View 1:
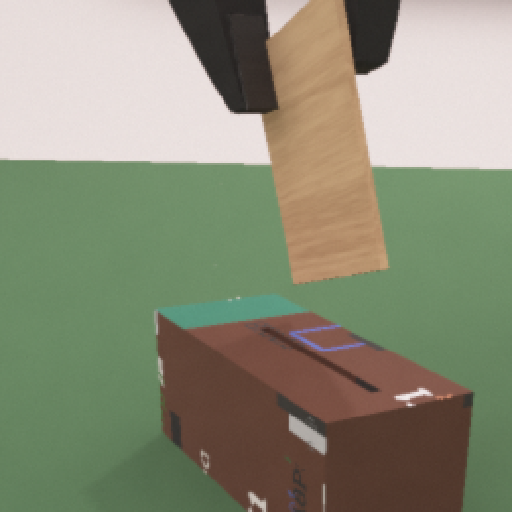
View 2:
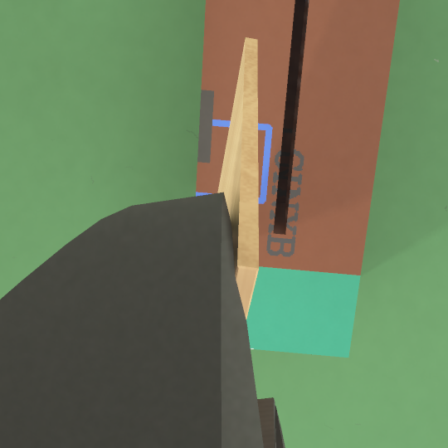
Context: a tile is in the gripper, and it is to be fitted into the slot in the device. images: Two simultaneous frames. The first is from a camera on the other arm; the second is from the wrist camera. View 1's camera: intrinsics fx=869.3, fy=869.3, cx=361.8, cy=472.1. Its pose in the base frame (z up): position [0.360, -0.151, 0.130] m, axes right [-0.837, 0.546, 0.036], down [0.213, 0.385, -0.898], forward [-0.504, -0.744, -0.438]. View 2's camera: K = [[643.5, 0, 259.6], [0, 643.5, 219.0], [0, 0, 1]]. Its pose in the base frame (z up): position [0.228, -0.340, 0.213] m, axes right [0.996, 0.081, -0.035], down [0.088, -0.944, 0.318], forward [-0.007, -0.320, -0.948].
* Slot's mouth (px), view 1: (315, 356)
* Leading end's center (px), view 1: (336, 277)
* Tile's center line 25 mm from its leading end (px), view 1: (321, 193)
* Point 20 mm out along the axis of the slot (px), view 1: (315, 290)
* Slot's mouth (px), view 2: (291, 113)
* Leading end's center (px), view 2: (226, 171)
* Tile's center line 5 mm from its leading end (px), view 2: (226, 183)
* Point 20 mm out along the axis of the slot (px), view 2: (292, 127)
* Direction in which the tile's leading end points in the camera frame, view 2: [-0.01, -0.59, 0.81]
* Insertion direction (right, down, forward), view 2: [0.03, -0.32, 0.95]
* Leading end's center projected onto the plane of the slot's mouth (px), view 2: (233, 153)
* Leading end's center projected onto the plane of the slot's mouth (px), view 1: (335, 339)
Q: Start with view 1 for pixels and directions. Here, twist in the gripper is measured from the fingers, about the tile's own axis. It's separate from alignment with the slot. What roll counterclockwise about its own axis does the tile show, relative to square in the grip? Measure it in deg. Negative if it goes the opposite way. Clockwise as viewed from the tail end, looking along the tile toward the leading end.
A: -20
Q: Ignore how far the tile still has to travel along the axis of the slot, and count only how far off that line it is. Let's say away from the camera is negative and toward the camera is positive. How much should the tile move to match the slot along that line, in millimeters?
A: +17 mm
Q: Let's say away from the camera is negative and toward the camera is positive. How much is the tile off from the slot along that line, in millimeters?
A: -17 mm
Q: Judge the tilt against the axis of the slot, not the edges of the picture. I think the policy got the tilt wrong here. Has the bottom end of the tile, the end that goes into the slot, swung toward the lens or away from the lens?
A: toward
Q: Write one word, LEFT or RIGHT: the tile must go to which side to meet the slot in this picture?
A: LEFT
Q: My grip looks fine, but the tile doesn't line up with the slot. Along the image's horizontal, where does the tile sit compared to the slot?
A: To the right of it.
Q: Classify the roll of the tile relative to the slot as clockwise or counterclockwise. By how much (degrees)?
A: 6 degrees clockwise
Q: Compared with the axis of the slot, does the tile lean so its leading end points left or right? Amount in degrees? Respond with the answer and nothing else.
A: 12 degrees right
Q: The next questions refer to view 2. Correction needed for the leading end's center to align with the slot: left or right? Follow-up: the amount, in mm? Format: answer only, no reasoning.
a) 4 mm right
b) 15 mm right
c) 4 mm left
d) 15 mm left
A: b
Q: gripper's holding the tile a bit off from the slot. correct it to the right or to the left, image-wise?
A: to the right
